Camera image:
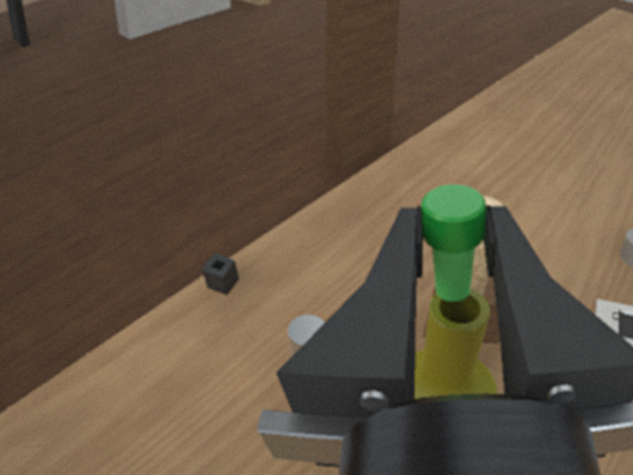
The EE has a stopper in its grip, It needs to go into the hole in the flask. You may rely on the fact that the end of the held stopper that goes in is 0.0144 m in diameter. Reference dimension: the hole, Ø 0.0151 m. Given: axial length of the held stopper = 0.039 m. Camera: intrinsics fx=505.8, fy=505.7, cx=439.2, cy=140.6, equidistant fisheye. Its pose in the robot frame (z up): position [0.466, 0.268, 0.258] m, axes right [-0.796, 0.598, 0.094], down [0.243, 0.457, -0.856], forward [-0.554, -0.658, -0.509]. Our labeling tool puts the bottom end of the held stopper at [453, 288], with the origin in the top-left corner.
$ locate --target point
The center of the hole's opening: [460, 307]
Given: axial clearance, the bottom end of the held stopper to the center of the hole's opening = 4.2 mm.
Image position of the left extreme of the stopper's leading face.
[435, 287]
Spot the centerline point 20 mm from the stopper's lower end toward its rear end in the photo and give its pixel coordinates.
[453, 246]
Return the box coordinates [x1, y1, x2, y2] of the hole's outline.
[438, 292, 481, 323]
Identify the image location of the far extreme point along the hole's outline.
[462, 292]
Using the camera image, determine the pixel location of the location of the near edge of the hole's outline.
[457, 323]
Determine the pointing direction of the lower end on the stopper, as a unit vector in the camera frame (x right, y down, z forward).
[0.01, 0.88, 0.47]
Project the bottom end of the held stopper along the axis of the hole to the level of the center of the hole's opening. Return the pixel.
[451, 296]
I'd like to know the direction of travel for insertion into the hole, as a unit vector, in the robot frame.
[0.00, 0.00, -1.00]
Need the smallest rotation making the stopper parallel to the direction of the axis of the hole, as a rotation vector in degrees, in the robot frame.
[-6, -3, 0]
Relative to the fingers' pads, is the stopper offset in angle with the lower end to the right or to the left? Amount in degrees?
0 degrees
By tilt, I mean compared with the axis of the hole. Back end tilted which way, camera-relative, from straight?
Away from the camera.
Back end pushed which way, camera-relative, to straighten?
Toward the camera.
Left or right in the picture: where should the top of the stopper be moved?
Right
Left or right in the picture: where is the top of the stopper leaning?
Left
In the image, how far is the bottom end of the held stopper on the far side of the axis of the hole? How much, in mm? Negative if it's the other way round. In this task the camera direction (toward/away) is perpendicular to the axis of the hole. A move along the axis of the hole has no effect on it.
+5
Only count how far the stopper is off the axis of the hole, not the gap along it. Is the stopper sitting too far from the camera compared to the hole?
Yes
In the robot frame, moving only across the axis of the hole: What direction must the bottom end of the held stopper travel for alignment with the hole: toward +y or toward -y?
+y
